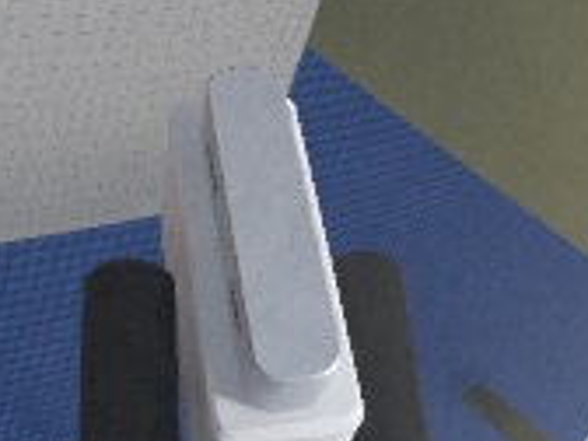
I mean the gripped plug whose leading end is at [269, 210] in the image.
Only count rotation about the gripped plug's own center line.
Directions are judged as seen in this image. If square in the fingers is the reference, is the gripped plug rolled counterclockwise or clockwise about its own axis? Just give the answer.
Counterclockwise

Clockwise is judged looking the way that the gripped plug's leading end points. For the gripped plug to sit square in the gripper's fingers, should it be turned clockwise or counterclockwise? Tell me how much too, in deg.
Counterclockwise, 5 degrees

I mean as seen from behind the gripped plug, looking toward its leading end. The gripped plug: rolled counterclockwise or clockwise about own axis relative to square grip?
Clockwise

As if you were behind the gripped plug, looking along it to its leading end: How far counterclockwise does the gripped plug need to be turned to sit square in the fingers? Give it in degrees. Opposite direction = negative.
5
